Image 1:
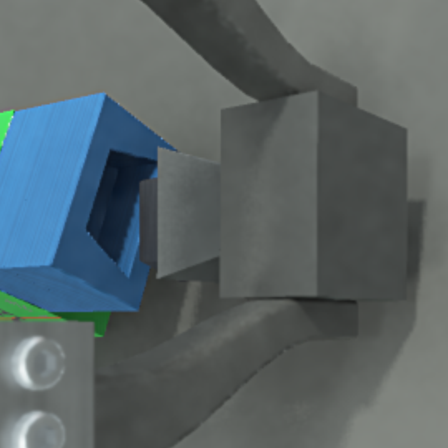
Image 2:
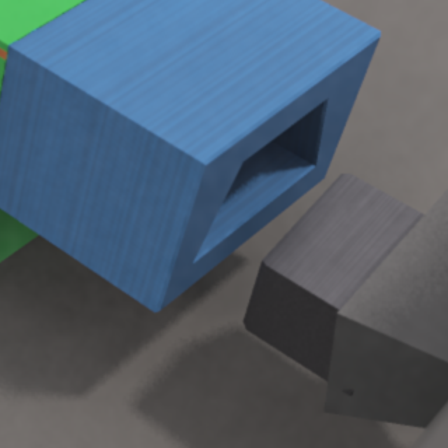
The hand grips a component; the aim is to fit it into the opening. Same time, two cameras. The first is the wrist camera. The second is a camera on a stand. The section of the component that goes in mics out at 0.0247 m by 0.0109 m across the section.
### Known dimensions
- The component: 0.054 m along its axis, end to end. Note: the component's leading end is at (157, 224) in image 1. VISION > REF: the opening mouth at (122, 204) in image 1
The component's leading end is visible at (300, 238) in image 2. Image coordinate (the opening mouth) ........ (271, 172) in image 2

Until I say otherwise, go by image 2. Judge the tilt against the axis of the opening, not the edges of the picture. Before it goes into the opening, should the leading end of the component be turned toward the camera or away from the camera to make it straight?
toward
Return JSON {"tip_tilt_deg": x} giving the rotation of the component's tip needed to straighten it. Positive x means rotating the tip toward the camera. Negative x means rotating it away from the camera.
{"tip_tilt_deg": 2}
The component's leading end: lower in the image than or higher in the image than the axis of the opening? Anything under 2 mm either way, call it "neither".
lower
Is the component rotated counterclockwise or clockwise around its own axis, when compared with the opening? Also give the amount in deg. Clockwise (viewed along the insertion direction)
20° counterclockwise
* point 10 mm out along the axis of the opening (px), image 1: (155, 200)
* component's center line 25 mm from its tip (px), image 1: (244, 216)
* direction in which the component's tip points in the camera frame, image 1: [-0.84, 0.00, 0.54]
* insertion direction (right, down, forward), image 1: [-0.86, 0.01, 0.50]
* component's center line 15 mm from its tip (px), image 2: (402, 299)
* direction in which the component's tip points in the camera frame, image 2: [-0.69, -0.52, 0.50]
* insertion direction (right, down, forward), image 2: [-0.70, -0.54, 0.46]
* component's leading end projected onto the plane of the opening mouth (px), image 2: (247, 206)
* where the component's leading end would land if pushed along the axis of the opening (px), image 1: (131, 226)
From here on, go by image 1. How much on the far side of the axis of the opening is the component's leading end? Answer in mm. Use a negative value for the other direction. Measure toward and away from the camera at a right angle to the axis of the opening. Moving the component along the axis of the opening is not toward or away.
1.5
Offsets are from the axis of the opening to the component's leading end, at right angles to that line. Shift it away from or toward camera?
Toward
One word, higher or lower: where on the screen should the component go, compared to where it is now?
higher
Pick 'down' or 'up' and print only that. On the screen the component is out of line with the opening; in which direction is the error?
down
